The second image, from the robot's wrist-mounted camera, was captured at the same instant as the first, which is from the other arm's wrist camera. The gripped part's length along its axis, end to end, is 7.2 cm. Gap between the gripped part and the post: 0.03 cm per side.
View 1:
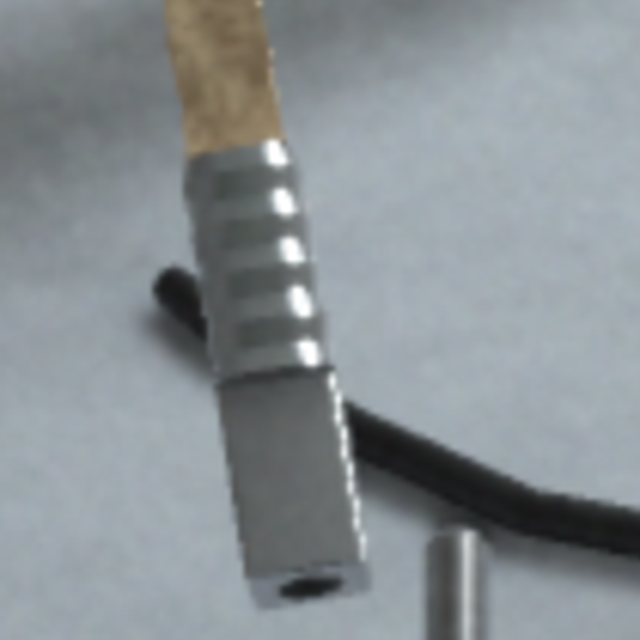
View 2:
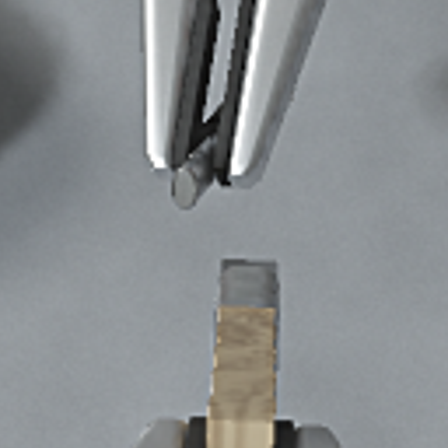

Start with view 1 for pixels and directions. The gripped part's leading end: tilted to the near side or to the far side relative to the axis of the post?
far side

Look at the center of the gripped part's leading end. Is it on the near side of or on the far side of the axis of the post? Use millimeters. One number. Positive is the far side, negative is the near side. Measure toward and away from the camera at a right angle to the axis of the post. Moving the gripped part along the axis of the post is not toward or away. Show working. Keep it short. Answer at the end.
View 1: leading end at [311, 587], post at [457, 540]
View 2: leading end at [248, 295], post at [184, 189]
Let g be the gap along the axis, d the offset away from view 1's camera, and s the offset to the right in view 1
s ≈ -10.4 mm
In view 1 it looks -3.5 mm out along the axis: 0.95 g - 0.3 d - 0.01 s = -3.5
In view 2 it looks 6.2 mm out along the axis: 0.36 g + 0.73 d + 0.58 s = 6.2
Solving: g = 1.3 mm, d = 16.1 mm
Answer: 16.1

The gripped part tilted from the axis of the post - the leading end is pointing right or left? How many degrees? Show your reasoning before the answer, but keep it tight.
Leading end at [311, 587]
30 mm back along its center line: [248, 215]
If it were straight, that would be at [317, 220]
The difference has a component of 68.1 px left
At about 12.84 px/mm, that's 68.1 / 12.84 = 5.3 mm
Its back end leans asin(5.3 / 30) = 10° that way, so its leading end points right
Answer: right, 10°
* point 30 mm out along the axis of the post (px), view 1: [457, 144]
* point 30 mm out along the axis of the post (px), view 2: [133, 250]
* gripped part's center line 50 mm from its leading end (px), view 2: [242, 411]
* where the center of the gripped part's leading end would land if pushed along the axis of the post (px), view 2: [249, 292]
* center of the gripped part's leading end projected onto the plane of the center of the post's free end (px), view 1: [310, 603]

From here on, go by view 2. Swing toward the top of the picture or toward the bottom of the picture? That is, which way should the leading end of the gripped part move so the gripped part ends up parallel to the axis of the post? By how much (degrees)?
up, 4°

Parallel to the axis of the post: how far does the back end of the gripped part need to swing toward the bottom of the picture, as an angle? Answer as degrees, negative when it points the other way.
4
